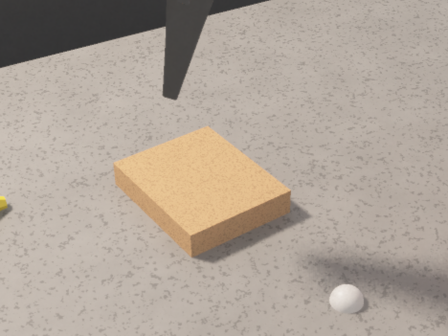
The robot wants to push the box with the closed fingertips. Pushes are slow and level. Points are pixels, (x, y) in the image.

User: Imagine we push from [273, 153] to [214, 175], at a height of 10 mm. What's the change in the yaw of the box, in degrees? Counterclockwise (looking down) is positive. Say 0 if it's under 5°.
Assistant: 6
